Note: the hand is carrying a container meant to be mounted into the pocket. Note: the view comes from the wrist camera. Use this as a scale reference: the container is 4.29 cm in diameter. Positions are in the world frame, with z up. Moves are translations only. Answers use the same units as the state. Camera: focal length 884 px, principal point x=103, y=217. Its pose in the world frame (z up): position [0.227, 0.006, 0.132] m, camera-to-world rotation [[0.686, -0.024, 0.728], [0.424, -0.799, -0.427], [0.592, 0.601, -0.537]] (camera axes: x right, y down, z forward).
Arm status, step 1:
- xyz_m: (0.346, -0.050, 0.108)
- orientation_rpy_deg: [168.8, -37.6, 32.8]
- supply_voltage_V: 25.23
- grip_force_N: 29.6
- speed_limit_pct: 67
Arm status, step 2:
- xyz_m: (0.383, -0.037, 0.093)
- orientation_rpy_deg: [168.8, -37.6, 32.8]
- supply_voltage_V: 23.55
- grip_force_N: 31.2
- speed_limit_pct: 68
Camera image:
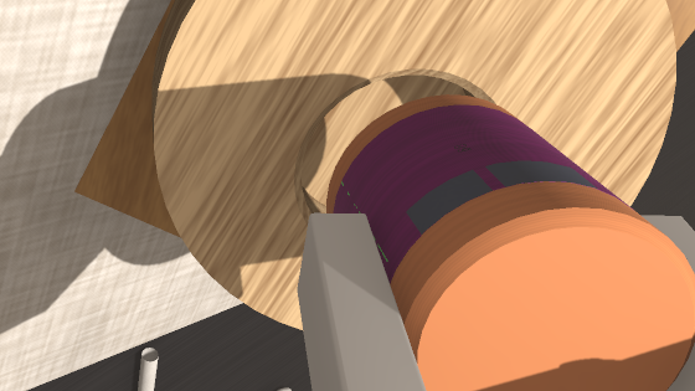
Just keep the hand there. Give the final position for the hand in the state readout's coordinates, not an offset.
(0.383, -0.037, 0.093)
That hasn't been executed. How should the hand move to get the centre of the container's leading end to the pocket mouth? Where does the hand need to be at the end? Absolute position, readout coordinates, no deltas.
(0.398, -0.041, 0.080)
